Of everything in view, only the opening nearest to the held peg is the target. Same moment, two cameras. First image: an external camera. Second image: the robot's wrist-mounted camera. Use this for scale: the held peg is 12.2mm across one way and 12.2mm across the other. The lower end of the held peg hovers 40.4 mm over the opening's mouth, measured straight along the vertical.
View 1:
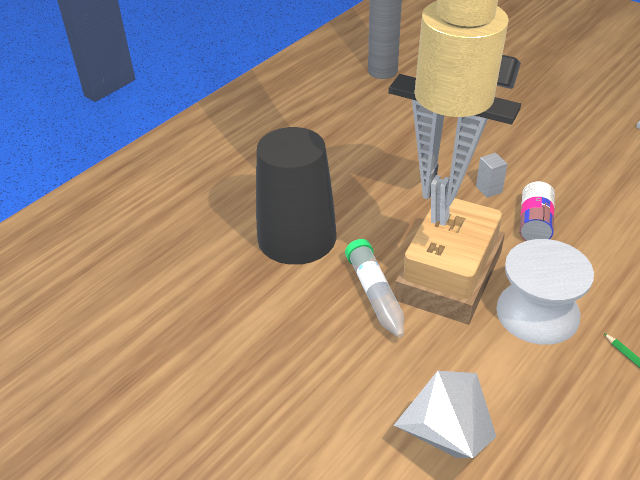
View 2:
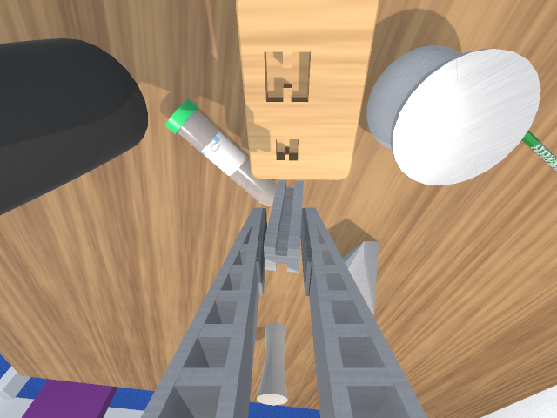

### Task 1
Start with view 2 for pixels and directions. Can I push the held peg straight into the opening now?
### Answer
No. Tilt the held peg's rear end 4° right, pivoting on its tip. Shift the held peg 0.002 m left and 0.005 m closer to the camera. Then guide it straight in.
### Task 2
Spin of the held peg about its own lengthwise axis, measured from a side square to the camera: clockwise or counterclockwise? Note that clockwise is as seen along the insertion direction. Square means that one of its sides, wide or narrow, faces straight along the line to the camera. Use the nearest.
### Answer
counterclockwise
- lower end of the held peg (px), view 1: (440, 219)
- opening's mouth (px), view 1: (435, 248)
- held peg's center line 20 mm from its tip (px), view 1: (440, 202)
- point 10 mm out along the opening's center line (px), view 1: (436, 240)
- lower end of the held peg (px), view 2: (290, 191)
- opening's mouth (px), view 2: (287, 150)
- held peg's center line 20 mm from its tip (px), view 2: (287, 216)
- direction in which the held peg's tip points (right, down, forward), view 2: [0.09, -0.59, 0.80]
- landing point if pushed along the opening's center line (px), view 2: (290, 157)
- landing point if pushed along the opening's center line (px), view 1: (436, 253)
